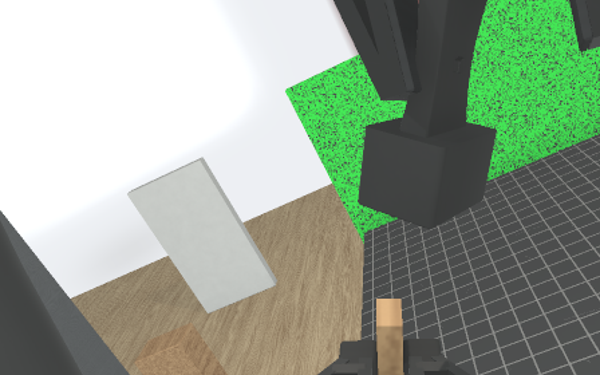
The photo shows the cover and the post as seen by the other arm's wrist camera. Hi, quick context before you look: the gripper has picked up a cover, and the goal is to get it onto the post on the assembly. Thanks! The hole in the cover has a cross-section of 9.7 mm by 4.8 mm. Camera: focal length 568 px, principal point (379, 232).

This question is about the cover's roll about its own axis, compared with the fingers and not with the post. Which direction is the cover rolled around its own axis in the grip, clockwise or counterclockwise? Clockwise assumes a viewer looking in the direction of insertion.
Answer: Clockwise

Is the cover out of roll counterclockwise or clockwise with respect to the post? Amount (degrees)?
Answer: Clockwise, 34°

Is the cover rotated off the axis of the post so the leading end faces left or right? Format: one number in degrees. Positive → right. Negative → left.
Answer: -8

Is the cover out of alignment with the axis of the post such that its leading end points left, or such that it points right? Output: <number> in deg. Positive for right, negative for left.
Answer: -8

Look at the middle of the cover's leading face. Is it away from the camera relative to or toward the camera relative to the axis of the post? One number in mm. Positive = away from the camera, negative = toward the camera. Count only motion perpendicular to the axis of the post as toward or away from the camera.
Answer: -4.0

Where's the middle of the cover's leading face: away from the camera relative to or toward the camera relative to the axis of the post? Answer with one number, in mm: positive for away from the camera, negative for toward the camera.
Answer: -4.0
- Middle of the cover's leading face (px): (422, 202)
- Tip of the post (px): (389, 311)
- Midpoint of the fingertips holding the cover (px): (501, 70)
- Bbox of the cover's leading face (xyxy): [354, 179, 484, 231]
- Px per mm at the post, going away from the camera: 2.9
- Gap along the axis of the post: 22.1 mm
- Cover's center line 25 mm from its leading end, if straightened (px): (422, 33)
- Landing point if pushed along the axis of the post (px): (423, 323)
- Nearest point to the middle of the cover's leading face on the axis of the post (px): (385, 194)
